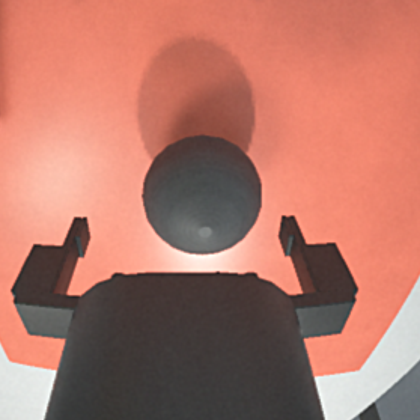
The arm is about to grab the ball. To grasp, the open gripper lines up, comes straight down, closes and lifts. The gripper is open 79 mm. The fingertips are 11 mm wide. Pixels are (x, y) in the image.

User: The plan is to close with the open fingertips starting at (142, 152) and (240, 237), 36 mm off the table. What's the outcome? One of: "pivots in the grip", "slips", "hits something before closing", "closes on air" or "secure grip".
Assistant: secure grip
